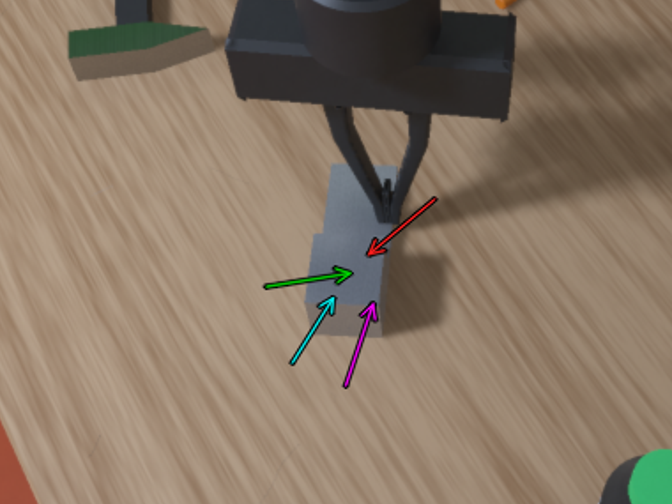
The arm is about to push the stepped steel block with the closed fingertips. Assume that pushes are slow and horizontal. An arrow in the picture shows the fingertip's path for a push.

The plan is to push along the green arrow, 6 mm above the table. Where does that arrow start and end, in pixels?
From [266, 286] to [350, 273]

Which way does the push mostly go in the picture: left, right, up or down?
right

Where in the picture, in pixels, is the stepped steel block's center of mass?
[351, 265]

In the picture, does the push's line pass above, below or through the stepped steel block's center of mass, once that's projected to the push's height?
Through it

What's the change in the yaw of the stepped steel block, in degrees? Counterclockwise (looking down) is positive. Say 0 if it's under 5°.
0
